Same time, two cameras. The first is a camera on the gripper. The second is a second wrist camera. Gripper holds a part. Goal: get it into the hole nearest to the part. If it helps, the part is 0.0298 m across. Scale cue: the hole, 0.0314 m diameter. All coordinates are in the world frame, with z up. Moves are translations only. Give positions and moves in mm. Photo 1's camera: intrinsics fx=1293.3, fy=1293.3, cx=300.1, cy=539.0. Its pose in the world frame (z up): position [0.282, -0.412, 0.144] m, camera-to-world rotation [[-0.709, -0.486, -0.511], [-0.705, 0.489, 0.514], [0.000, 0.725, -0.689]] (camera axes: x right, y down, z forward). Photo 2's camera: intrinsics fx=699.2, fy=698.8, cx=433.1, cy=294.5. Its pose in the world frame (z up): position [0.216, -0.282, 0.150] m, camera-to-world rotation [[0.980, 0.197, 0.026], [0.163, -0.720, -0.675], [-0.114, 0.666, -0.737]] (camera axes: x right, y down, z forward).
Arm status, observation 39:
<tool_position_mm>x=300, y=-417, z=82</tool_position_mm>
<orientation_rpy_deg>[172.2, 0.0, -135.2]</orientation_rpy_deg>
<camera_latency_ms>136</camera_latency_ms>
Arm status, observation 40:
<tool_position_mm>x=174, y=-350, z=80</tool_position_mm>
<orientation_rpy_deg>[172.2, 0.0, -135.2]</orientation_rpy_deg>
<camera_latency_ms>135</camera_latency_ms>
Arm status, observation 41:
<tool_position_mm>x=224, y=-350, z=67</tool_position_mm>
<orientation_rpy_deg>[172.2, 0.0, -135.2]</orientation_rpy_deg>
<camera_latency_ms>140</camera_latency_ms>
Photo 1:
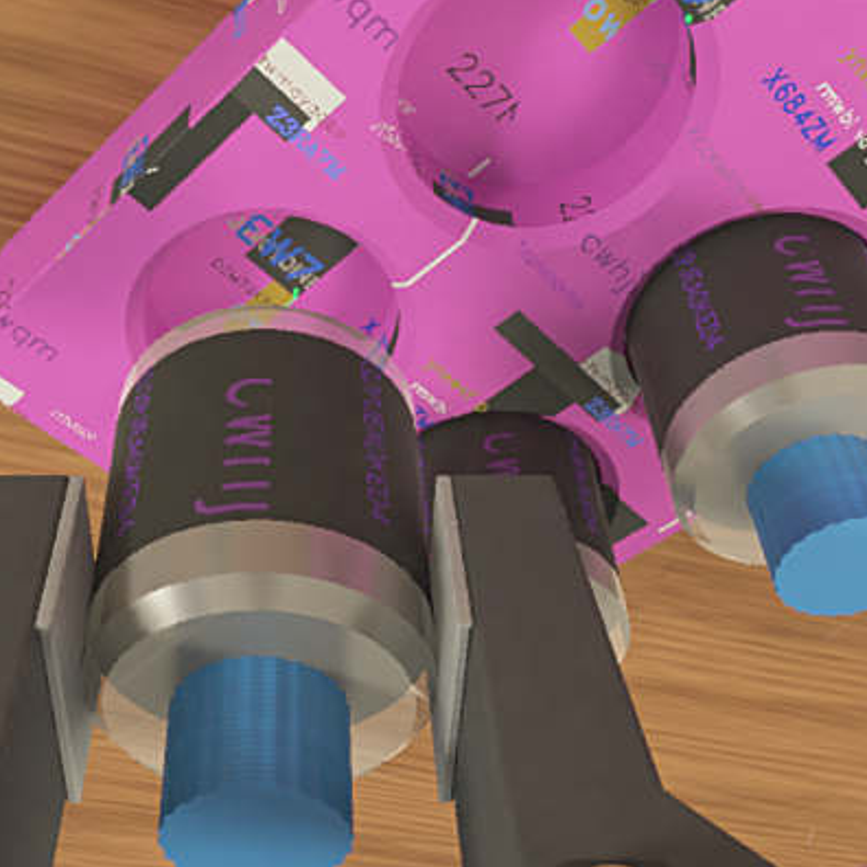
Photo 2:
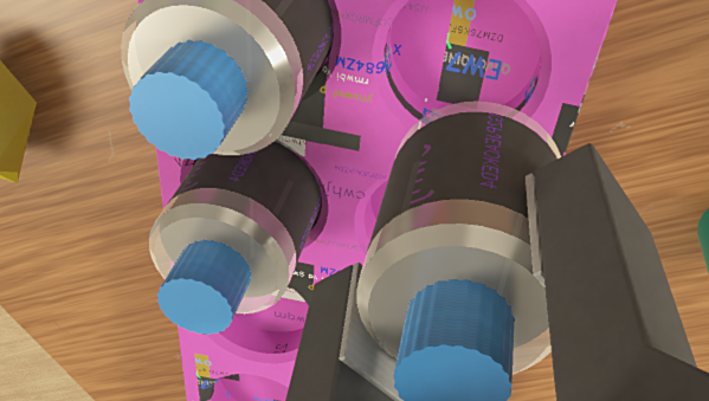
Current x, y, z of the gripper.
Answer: x=224, y=-350, z=67

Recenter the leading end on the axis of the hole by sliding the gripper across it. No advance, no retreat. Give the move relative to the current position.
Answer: x=-7, y=7, z=0

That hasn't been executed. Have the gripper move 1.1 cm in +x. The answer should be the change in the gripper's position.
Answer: x=11, y=0, z=0

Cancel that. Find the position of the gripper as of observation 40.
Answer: x=174, y=-350, z=80
